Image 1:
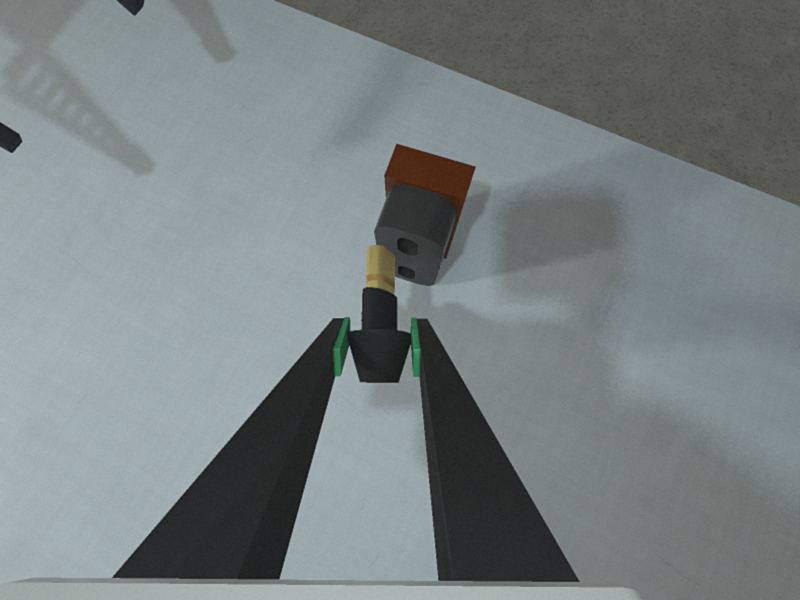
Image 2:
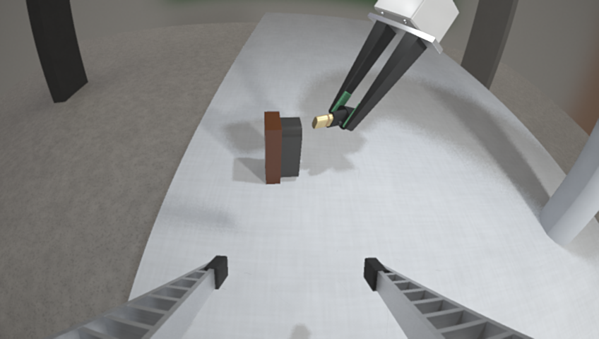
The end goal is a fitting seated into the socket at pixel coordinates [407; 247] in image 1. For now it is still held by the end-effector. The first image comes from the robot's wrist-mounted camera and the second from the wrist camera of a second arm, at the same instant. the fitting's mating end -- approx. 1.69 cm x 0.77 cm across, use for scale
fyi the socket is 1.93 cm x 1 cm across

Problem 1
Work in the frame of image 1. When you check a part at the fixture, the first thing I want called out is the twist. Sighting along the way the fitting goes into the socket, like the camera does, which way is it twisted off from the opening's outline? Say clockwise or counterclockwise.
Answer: counterclockwise

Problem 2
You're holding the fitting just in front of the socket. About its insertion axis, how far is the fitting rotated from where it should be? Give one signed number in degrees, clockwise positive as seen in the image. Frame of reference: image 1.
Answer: -22°

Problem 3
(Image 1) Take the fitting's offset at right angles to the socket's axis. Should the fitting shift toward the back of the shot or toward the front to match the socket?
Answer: Toward the back

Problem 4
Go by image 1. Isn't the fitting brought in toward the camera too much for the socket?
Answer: Yes

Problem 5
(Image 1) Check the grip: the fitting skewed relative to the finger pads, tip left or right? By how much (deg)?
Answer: 0°

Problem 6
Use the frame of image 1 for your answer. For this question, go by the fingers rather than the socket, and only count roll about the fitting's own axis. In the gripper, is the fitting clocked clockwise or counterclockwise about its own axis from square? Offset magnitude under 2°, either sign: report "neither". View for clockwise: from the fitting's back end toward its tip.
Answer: Counterclockwise

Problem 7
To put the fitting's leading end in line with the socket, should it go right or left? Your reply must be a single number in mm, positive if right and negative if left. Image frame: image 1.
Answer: +10
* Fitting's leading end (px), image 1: (381, 252)
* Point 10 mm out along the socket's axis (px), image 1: (400, 266)
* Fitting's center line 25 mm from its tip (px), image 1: (380, 311)
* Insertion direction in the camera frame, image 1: [0.32, -0.92, 0.21]
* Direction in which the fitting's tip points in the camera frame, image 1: [0.01, -0.97, 0.23]
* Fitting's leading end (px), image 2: (314, 122)
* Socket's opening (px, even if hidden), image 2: (299, 134)
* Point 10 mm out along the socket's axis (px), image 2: (308, 134)
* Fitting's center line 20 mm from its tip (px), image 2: (331, 119)
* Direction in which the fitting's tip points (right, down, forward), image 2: [-0.90, 0.24, -0.37]
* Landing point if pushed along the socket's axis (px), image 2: (302, 123)
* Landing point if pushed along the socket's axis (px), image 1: (391, 224)
